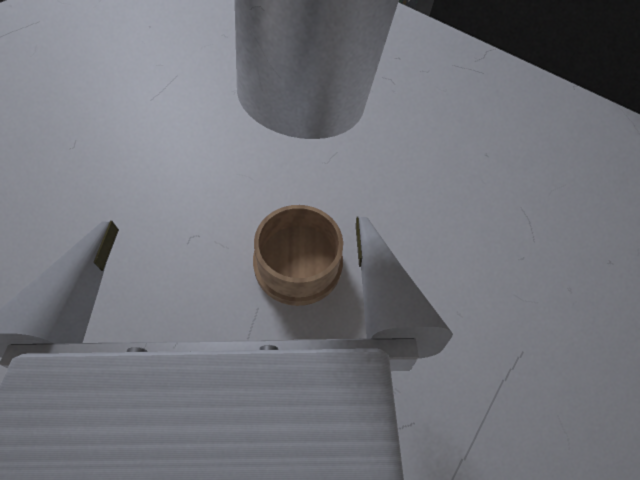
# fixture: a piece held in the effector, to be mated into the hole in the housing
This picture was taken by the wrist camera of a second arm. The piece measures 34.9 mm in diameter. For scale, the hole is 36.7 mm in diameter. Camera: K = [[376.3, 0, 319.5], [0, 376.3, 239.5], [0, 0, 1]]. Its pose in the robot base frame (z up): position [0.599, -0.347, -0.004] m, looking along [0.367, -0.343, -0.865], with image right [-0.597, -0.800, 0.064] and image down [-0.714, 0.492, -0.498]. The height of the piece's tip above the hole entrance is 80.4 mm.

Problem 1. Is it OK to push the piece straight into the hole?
Not yet. Swing the piece's top 6° left and 3° toward the camera, pivoting on its tip. Then guide it straight in.
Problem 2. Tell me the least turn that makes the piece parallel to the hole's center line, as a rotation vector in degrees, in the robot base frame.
[-6, 1, 0]
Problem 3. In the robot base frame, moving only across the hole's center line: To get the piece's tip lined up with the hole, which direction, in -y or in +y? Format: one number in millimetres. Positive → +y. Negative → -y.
-0.1
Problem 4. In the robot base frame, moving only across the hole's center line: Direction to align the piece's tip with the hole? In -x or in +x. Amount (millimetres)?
0.6 mm -x
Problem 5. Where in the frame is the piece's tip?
(302, 93)
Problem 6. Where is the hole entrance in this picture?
(298, 241)
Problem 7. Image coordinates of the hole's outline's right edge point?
(338, 242)
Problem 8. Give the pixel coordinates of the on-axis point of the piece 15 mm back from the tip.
(309, 40)
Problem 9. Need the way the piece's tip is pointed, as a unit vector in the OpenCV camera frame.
[-0.16, 0.53, 0.83]
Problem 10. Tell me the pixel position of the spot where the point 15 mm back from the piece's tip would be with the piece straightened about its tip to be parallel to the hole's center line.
(303, 41)
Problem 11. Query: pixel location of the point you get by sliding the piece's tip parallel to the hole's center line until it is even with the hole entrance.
(298, 240)
